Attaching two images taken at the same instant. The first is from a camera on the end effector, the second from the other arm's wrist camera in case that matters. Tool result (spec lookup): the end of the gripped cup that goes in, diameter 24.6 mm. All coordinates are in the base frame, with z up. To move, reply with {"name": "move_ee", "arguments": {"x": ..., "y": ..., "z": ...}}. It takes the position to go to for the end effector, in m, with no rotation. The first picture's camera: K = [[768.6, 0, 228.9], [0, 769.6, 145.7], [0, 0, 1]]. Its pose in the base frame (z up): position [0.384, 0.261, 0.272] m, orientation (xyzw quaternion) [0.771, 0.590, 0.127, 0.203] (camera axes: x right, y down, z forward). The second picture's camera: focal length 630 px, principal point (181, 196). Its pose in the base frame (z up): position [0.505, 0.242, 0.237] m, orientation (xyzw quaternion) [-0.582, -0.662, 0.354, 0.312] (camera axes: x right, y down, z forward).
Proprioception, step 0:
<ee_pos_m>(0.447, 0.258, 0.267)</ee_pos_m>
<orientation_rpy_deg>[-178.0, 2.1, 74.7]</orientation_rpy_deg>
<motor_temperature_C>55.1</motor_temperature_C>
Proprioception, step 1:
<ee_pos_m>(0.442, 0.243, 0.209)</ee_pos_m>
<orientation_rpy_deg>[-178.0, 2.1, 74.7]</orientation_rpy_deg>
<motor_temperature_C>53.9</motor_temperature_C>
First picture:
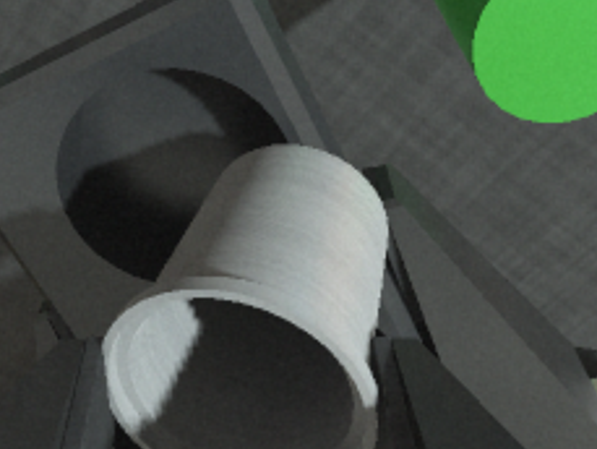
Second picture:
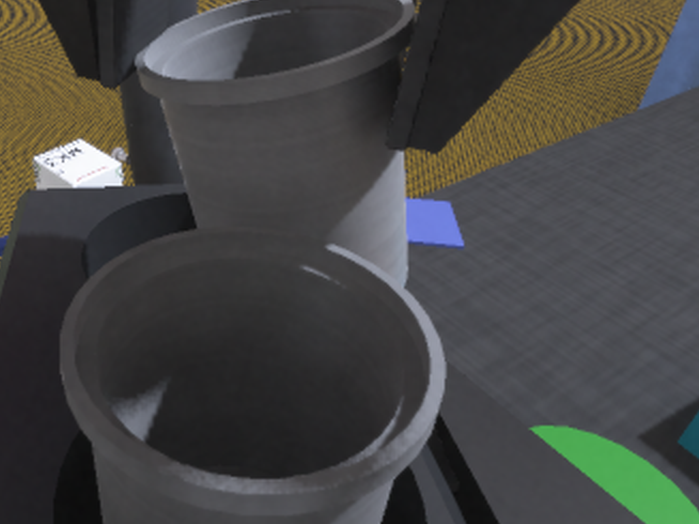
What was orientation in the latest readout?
[-178.0, 2.1, 74.7]
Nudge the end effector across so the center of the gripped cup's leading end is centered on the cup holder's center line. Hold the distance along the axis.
{"name": "move_ee", "arguments": {"x": 0.434, "y": 0.228, "z": 0.208}}
